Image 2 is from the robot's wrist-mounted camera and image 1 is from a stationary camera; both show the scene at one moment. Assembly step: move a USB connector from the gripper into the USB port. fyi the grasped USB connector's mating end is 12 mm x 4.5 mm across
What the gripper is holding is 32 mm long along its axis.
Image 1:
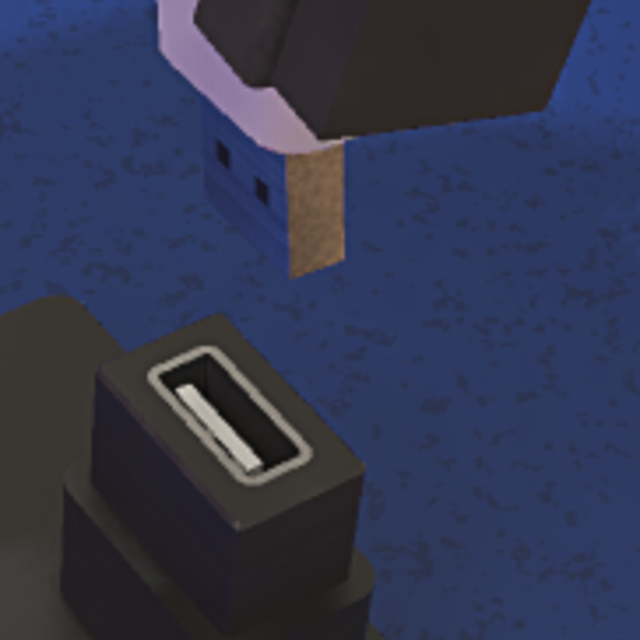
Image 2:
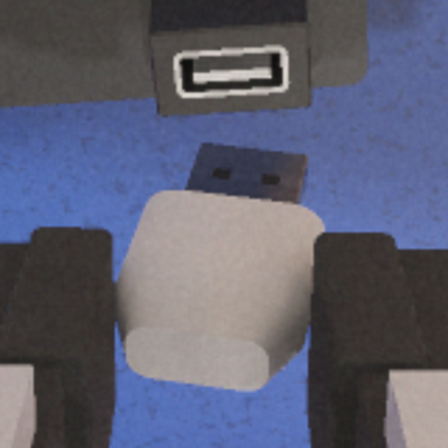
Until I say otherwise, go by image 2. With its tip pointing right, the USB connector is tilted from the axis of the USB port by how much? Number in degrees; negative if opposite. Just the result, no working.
10
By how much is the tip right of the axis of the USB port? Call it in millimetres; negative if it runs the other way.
2.4
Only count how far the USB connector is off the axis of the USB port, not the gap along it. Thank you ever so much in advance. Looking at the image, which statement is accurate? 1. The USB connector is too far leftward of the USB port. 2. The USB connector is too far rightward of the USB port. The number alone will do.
2
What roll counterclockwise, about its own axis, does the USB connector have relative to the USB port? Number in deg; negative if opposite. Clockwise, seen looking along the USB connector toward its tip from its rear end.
-5
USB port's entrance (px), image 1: (228, 414)
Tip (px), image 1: (273, 230)
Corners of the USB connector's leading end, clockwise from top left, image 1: (203, 199), (258, 179), (346, 261), (289, 283)
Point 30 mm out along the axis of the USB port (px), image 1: (258, 116)
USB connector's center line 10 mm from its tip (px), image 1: (269, 109)
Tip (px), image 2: (254, 164)
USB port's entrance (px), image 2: (231, 72)
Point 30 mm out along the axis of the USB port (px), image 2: (232, 215)
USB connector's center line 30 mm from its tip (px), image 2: (201, 343)
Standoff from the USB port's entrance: 21.1 mm
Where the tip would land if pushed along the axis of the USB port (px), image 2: (251, 68)
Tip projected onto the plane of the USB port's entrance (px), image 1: (251, 433)
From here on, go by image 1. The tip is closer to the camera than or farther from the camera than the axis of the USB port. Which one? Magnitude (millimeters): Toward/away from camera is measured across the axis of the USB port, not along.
Closer, 1.7 mm
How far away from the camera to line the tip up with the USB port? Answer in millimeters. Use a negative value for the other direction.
1.7
